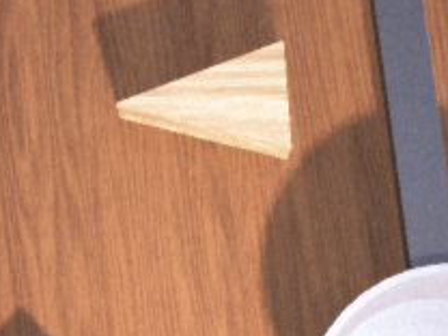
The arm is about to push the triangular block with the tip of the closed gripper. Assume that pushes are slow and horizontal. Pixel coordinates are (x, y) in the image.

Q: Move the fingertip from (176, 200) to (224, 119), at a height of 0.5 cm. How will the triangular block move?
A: It slides along with almost no turn.
